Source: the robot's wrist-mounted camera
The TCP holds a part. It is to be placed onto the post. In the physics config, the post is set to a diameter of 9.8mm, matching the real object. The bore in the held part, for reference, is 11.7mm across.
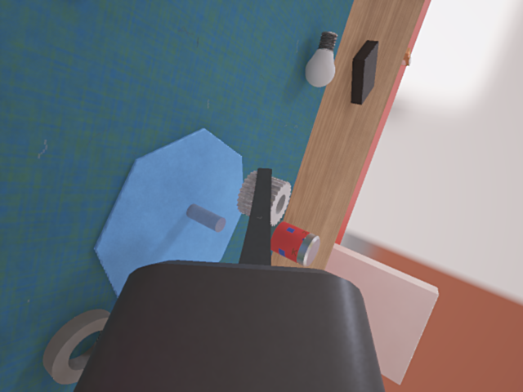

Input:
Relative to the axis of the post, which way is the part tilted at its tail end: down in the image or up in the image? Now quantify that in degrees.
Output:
1 deg up
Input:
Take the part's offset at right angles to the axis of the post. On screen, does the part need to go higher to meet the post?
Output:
No
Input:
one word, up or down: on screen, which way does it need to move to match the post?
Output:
down
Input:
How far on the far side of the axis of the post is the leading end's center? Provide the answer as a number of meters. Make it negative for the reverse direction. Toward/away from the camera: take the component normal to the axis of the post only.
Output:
-0.0085
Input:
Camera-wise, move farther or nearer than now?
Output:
Farther
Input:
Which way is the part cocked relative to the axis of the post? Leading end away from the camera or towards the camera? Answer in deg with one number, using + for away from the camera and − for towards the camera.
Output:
-6
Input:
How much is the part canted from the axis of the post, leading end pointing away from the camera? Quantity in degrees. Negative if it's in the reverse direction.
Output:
-6
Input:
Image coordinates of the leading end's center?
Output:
(249, 192)
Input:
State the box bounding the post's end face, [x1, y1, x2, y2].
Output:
[215, 217, 225, 232]
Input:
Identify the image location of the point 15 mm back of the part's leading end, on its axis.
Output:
(271, 200)
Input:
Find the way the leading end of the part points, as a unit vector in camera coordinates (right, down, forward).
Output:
[-0.86, -0.34, 0.37]
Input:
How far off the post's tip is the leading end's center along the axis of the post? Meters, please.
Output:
0.0136 m
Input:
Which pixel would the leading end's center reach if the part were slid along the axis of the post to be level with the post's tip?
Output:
(230, 184)
